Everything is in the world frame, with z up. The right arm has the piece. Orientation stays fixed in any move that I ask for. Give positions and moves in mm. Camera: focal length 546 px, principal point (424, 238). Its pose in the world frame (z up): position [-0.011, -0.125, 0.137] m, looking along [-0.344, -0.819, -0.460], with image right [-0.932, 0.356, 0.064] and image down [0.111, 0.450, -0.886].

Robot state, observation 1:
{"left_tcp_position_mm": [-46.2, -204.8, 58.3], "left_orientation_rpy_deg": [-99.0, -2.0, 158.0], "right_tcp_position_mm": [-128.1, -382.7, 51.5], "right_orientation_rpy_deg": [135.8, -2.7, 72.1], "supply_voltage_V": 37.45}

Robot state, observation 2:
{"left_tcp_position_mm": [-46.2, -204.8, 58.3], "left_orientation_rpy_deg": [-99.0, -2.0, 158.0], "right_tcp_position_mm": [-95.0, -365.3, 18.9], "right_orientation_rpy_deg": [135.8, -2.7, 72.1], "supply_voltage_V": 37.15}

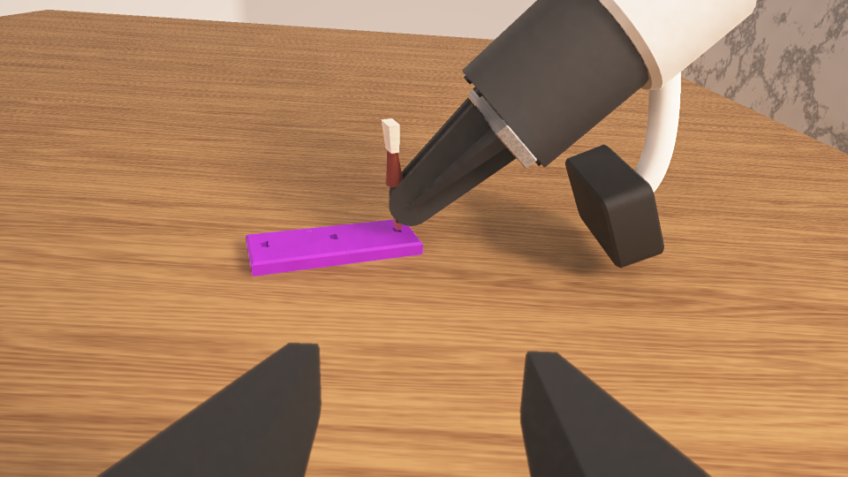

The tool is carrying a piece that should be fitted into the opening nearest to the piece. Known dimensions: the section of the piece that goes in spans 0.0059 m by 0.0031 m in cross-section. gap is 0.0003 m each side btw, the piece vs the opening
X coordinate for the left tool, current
-46.2
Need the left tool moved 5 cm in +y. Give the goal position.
[-46.2, -154.8, 58.3]
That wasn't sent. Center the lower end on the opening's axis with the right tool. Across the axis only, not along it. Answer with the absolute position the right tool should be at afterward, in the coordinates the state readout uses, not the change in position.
[-95.8, -369.5, 18.9]
